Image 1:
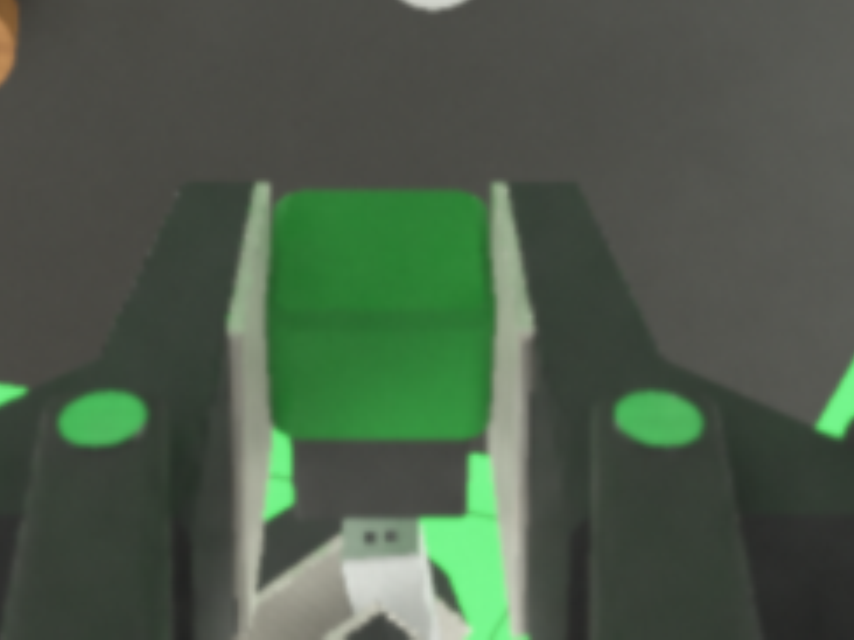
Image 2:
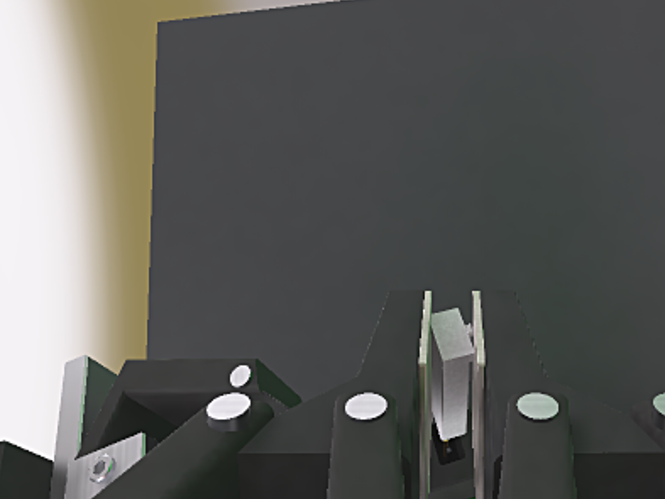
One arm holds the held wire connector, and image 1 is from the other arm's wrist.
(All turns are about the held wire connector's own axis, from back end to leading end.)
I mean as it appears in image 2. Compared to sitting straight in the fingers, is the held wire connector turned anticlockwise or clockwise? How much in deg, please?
17° anticlockwise
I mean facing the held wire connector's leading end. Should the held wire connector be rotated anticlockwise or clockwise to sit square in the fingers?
anticlockwise
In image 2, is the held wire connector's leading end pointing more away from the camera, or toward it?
away
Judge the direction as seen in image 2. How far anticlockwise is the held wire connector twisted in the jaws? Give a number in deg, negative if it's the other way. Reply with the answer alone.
+17
